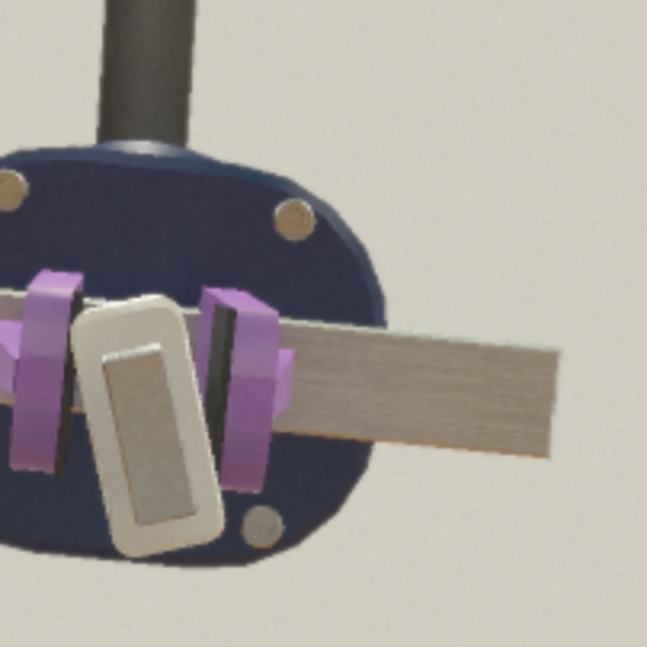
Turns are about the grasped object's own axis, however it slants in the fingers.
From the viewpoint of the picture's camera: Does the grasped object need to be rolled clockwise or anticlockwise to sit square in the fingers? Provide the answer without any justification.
Clockwise
